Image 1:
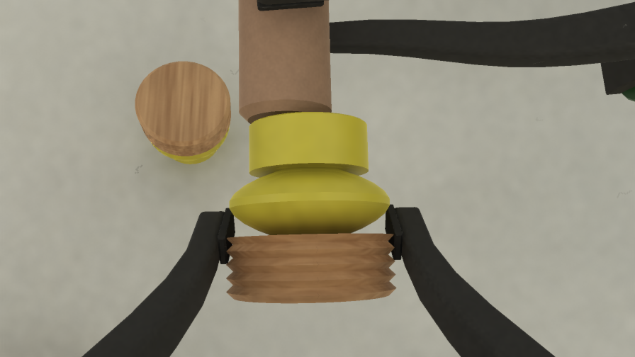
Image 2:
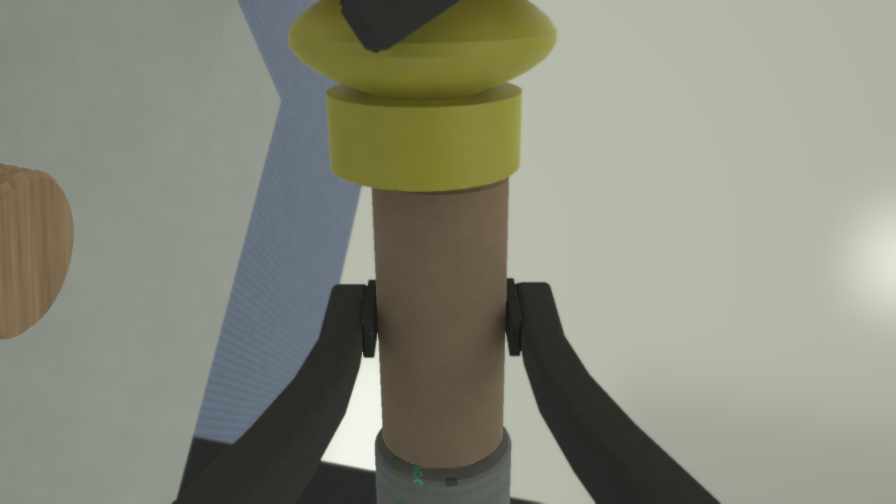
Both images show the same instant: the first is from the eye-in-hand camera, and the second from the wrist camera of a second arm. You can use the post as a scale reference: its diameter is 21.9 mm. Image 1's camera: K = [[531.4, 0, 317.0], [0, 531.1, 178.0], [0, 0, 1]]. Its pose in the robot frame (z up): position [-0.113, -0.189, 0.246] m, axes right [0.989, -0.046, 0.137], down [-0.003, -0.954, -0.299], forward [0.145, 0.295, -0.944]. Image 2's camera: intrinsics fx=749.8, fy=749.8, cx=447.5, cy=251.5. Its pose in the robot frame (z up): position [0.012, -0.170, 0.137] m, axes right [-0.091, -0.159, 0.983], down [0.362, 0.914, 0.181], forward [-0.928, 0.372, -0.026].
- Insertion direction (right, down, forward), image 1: [-0.02, -0.99, 0.13]
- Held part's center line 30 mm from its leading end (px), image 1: (310, 252)
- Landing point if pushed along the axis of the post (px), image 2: (425, 171)
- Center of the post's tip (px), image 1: (285, 120)
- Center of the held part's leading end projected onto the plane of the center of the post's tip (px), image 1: (308, 122)
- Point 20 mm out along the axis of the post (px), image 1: (286, 205)
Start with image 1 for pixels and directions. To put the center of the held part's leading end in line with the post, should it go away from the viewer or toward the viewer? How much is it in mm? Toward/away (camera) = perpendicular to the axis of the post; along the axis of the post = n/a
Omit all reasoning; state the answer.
Toward, 2 mm
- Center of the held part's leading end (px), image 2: (425, 165)
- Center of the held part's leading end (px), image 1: (308, 126)
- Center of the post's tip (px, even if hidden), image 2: (440, 162)
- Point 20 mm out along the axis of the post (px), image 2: (438, 30)
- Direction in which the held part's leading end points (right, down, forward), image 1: [-0.02, -0.99, 0.13]
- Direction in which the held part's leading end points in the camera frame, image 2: [0.01, 0.93, 0.36]
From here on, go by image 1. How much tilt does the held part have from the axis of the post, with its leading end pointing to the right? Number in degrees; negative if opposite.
0
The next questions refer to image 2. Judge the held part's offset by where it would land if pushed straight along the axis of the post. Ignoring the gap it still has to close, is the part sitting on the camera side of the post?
Yes
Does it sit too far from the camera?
No.
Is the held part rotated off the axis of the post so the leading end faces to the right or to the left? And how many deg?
0 degrees
